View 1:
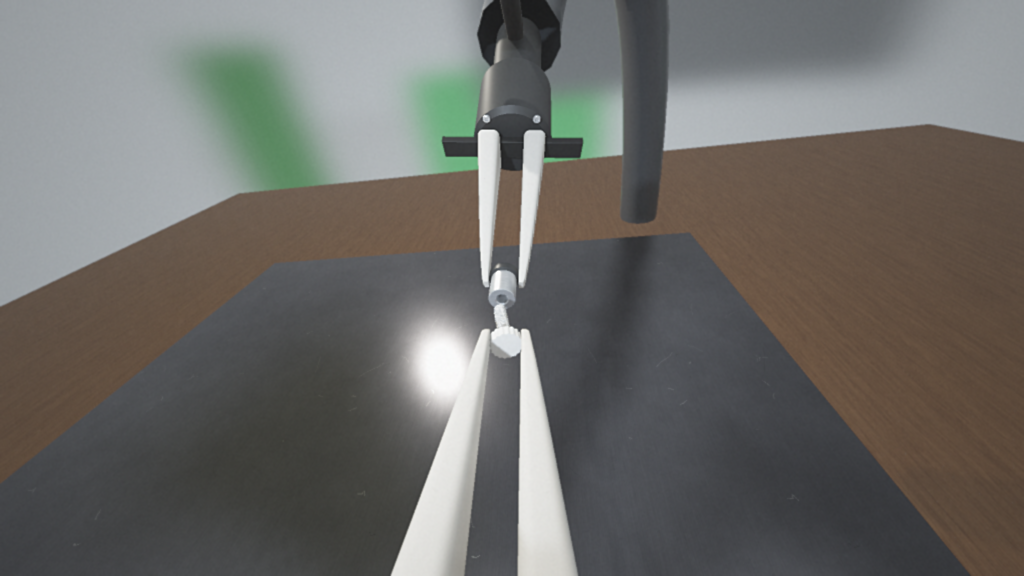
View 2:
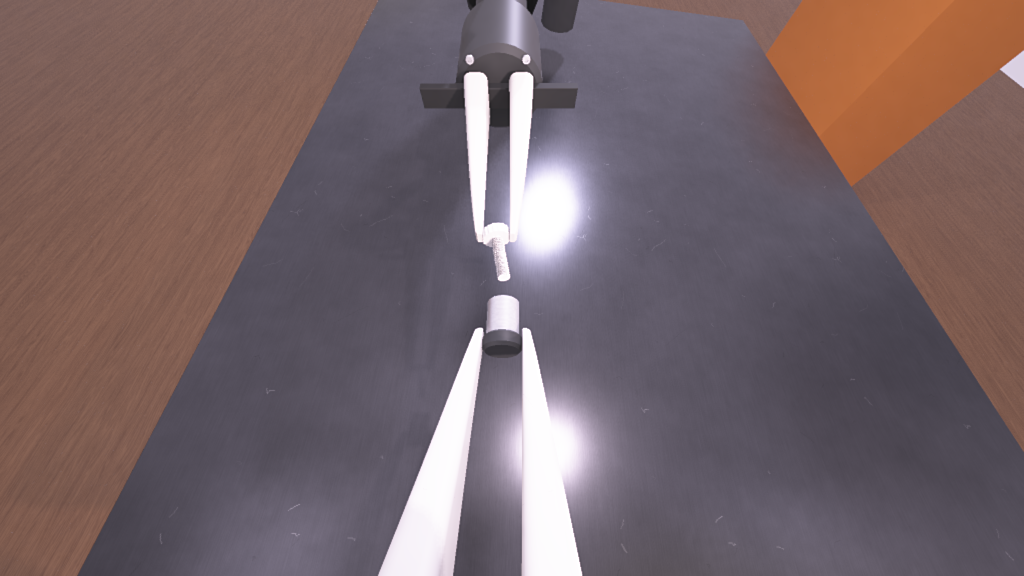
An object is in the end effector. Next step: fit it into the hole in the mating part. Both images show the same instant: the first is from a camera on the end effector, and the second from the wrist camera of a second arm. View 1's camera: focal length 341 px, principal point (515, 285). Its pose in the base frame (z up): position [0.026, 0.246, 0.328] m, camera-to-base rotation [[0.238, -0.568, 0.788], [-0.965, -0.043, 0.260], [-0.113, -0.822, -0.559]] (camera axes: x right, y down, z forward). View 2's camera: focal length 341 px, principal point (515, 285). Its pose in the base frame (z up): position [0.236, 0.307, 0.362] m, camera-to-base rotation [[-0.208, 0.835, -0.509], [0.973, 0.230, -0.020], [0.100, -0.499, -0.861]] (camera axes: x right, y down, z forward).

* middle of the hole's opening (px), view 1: (502, 299)
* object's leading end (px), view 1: (499, 309)
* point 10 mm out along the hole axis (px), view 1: (500, 312)
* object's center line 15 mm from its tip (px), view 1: (503, 328)
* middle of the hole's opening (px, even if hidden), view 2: (503, 302)
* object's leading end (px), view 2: (504, 278)
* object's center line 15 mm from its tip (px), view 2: (499, 251)
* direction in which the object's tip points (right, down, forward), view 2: [0.17, 0.87, -0.46]
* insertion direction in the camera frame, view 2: [0.00, 0.84, -0.54]
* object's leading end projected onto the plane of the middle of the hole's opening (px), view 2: (503, 299)
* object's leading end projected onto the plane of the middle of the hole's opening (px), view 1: (501, 294)
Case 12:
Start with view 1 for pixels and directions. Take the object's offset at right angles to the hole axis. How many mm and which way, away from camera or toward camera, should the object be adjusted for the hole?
3.3 mm away from the camera.
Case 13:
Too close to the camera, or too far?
Too close.
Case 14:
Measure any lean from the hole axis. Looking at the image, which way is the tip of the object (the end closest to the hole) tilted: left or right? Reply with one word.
left
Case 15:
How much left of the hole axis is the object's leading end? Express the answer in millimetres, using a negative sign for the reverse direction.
0.5
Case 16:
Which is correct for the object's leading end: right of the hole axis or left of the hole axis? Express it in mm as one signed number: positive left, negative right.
0.5
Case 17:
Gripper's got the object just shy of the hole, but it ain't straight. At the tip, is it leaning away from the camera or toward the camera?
Away
